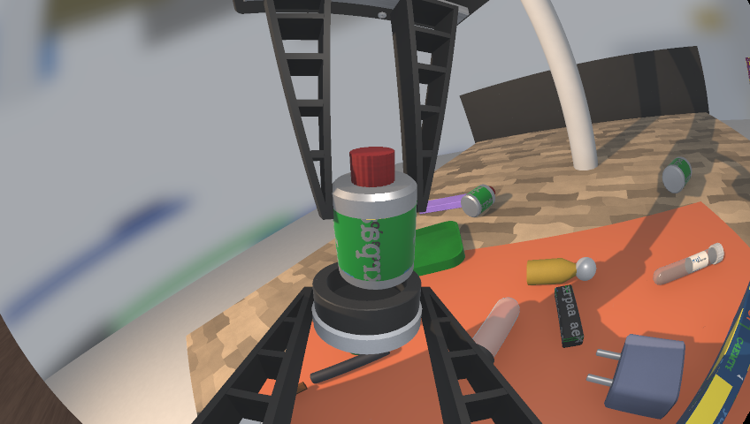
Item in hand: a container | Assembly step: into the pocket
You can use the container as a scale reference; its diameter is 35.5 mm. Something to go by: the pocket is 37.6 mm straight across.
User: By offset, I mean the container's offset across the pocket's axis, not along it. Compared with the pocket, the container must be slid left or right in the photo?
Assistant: Left
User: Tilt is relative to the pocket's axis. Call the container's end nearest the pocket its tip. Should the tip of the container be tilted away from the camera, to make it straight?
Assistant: No
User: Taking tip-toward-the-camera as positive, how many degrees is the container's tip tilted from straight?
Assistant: -11 degrees
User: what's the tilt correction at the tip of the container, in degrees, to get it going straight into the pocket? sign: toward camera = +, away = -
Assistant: +11°
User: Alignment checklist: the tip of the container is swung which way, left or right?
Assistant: right
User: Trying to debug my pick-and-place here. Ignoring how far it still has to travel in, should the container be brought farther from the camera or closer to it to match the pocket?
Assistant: Closer
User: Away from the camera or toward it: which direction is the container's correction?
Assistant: Toward the camera.
